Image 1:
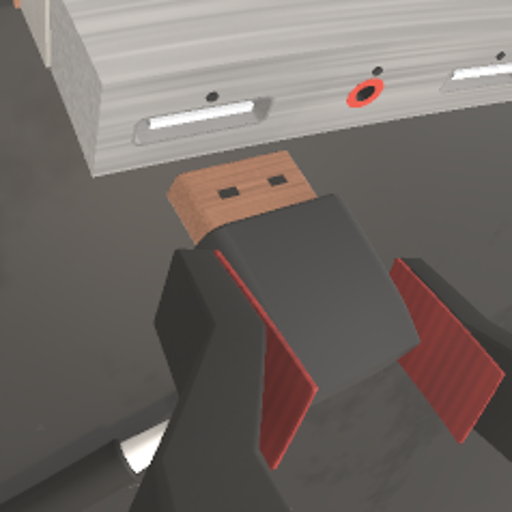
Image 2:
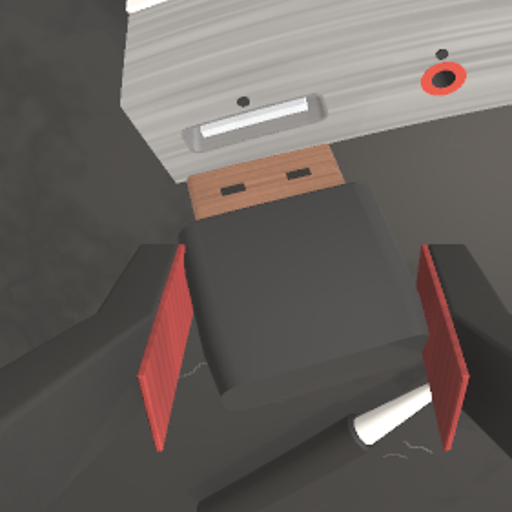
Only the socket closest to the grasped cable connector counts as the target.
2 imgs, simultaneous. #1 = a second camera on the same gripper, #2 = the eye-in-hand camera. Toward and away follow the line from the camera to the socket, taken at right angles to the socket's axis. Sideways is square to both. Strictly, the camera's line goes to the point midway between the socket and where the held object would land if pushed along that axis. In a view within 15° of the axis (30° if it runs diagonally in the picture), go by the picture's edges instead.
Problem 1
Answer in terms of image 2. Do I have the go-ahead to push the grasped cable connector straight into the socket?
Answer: Not yet. Swing the grasped cable connector's rear end 9 degrees left and 2 degrees farther from the camera, pivoting on its tip. Roll it 13 degrees counterclockwise, as seen from its rear end. Then slide it straight in.
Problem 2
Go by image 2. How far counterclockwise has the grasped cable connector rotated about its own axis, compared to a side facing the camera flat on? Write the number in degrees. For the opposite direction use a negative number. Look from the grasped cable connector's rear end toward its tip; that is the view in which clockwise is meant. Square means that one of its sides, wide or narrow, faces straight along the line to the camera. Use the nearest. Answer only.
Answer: -8
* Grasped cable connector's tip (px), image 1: (228, 171)
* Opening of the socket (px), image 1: (204, 120)
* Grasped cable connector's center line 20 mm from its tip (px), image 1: (298, 286)
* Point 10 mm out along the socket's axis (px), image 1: (229, 173)
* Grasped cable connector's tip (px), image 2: (259, 169)
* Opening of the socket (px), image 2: (254, 123)
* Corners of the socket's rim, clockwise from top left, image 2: (181, 131), (319, 93), (326, 118), (195, 153)
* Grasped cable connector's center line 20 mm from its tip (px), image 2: (294, 275)
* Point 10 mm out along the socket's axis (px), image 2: (259, 170)
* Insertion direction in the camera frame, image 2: [-0.13, -0.89, 0.43]
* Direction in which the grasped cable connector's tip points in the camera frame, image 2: [-0.28, -0.85, 0.45]
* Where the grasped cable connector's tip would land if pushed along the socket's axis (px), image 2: (254, 123)
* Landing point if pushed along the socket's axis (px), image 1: (204, 120)
